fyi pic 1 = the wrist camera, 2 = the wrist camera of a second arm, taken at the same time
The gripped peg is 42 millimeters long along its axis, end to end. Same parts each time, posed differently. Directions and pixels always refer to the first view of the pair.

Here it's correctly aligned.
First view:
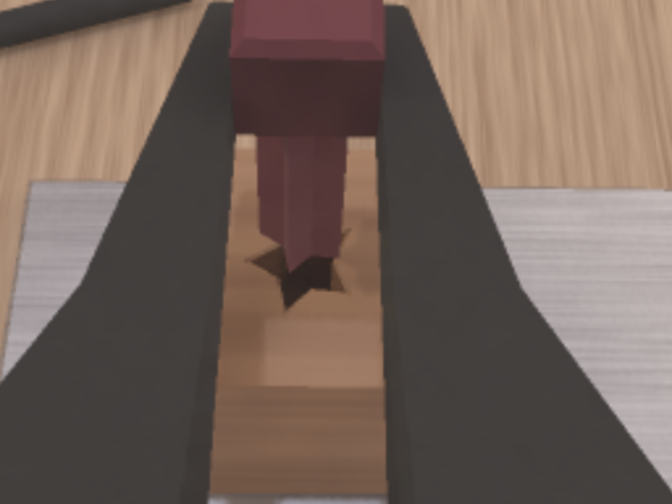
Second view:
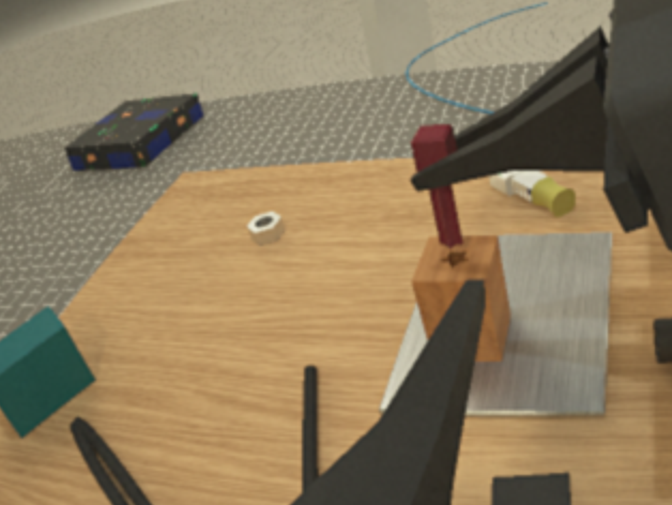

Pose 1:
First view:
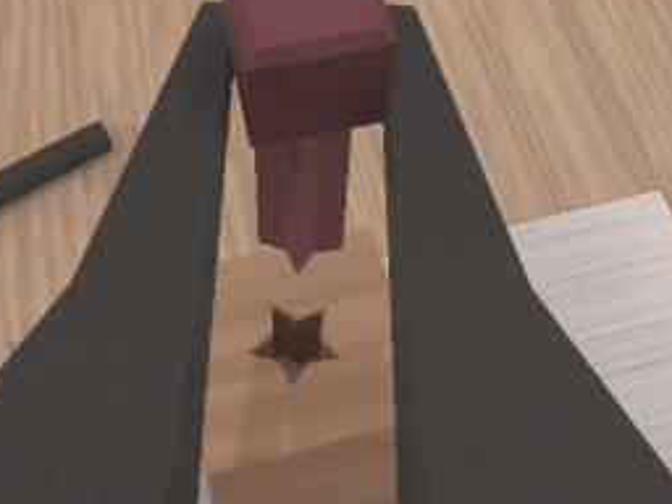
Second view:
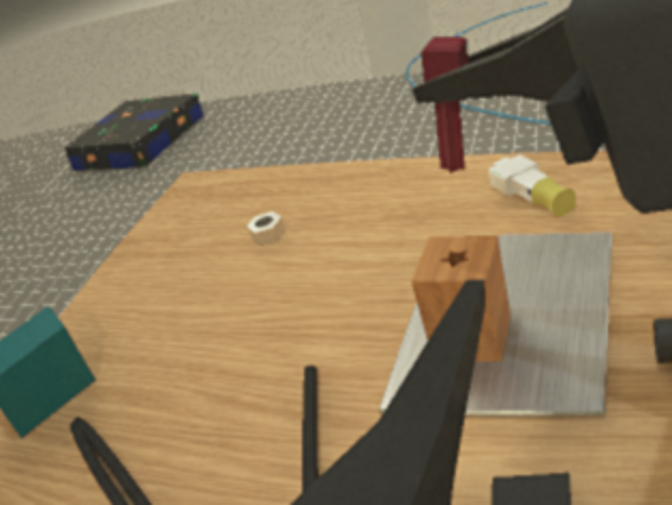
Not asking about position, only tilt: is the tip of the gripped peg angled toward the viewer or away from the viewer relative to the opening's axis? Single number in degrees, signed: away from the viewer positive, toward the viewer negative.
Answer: 4

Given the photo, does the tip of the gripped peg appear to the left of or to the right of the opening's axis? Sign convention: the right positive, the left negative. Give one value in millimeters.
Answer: 1

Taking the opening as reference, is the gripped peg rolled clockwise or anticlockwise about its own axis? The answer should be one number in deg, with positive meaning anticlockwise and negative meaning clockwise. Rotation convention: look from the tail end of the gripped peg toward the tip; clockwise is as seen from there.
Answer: -2

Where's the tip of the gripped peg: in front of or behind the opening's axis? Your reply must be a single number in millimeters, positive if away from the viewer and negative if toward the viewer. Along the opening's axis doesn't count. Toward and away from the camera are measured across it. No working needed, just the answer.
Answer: -5

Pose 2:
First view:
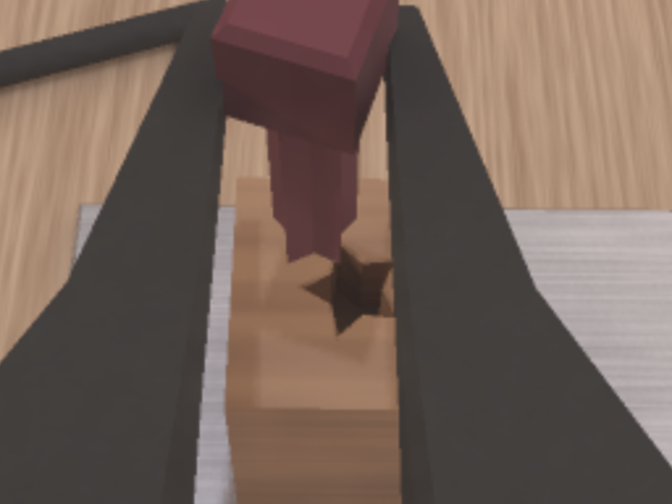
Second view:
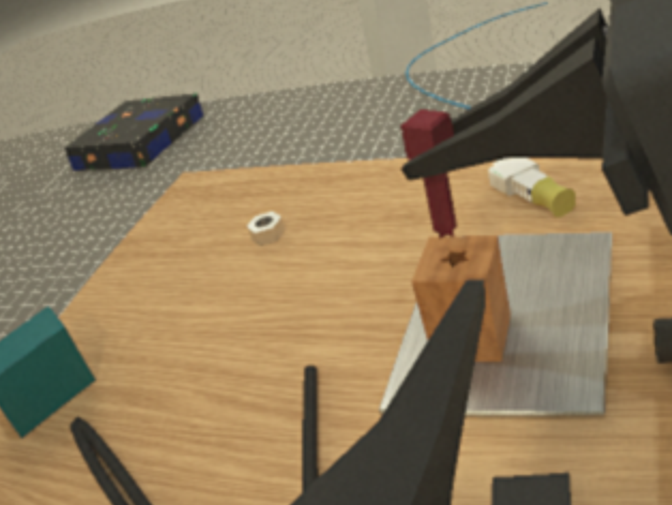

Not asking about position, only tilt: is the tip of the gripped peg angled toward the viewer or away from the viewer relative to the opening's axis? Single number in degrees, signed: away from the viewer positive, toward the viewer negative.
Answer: 1

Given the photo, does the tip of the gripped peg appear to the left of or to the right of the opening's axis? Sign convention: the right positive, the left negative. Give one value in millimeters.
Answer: -4

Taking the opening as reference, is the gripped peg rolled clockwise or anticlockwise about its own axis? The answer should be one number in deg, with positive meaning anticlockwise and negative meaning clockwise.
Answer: -18
